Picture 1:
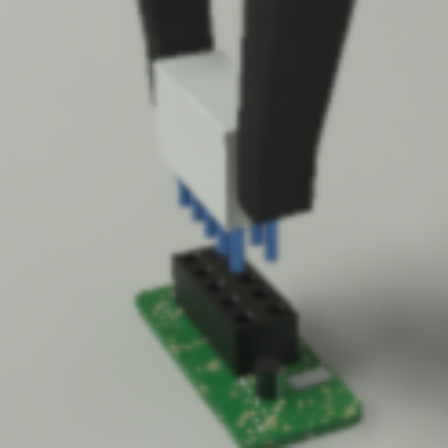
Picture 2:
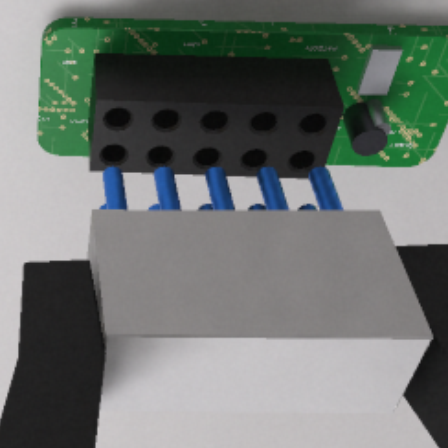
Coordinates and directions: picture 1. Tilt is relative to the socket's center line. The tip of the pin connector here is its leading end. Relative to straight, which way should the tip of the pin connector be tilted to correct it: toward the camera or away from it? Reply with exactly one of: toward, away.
toward
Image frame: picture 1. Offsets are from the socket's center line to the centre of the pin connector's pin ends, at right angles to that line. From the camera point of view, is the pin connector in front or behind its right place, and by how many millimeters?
Behind, 1.3 mm
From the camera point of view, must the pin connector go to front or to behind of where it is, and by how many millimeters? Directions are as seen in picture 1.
To front, 1.3 mm
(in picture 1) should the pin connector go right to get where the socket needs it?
yes
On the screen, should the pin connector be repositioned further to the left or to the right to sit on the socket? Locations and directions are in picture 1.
It should be repositioned further to the right.
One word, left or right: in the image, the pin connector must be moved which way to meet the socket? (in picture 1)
right
